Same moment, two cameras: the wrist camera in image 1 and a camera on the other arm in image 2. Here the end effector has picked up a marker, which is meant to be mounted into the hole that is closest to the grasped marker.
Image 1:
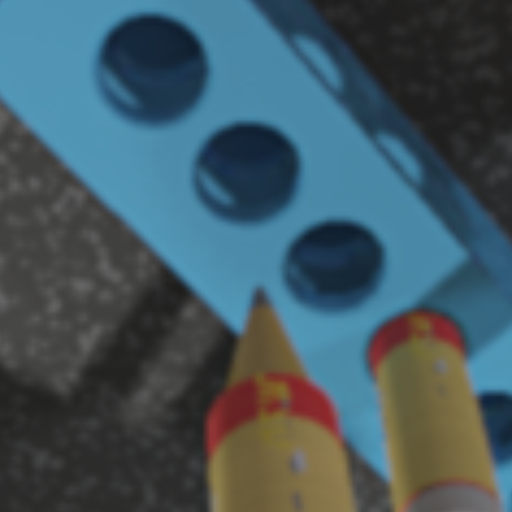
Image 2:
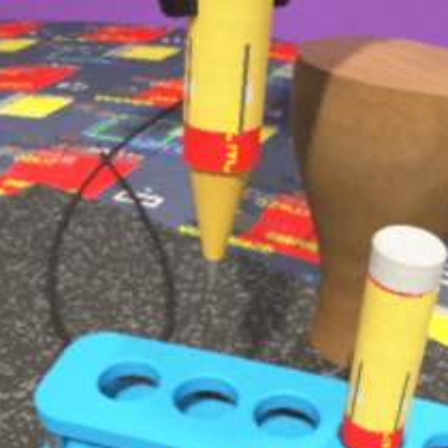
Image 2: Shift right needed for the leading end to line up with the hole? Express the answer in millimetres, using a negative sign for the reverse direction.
-2
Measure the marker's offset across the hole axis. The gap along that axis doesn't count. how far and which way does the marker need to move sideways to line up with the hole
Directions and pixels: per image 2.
2 mm left
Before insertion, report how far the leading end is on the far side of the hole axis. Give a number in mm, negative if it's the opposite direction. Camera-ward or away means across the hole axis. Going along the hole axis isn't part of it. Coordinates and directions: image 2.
-1
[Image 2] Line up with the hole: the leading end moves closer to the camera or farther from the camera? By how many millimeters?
1 mm farther
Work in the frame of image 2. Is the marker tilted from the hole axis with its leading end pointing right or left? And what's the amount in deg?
3° left
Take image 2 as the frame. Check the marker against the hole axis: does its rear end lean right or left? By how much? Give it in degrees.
3° right
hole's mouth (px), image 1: (249, 174)
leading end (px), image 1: (259, 290)
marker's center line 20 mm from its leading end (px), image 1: (267, 367)
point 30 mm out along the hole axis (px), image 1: (251, 261)
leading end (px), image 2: (212, 284)
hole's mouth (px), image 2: (205, 395)
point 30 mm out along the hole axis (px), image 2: (205, 303)
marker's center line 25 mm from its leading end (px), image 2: (218, 190)
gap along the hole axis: 36 mm
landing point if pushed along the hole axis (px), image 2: (211, 396)
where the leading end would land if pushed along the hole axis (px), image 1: (256, 182)
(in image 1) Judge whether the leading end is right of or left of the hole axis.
right
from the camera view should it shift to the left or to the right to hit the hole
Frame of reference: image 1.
to the left
